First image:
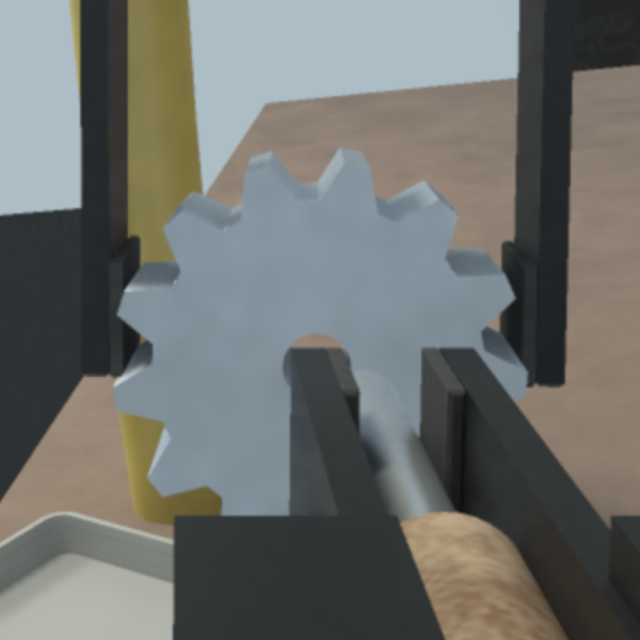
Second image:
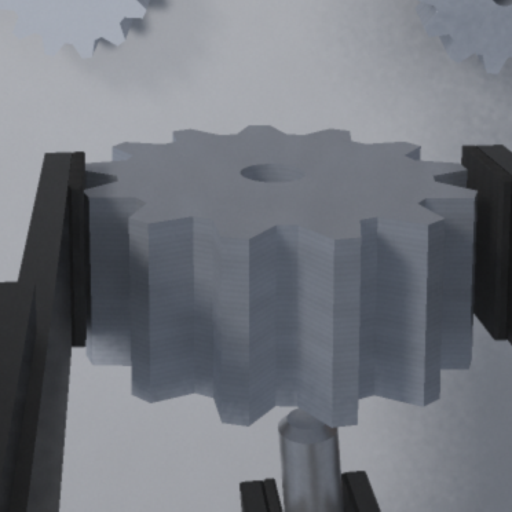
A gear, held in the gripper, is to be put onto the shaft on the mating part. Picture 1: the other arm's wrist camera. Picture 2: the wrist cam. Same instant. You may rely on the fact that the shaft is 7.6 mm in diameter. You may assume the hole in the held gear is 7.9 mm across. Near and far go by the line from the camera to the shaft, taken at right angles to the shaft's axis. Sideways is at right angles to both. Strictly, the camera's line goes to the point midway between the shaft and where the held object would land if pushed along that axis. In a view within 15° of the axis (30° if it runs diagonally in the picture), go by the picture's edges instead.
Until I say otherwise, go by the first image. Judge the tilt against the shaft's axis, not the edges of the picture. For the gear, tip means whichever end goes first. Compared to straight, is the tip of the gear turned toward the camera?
Yes
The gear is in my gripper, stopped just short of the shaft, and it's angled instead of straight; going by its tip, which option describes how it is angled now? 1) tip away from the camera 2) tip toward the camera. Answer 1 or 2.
2
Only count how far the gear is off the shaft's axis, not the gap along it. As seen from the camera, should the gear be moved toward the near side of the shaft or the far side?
far
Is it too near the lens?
Yes
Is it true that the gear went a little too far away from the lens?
No
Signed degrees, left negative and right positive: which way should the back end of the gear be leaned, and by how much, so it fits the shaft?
-4°
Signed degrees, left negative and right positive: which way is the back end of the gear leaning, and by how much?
+4°
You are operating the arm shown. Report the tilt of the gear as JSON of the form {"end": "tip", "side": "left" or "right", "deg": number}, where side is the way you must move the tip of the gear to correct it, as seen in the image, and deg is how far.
{"end": "tip", "side": "right", "deg": 4}
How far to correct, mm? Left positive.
-3.3 mm
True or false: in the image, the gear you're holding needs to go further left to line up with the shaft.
False
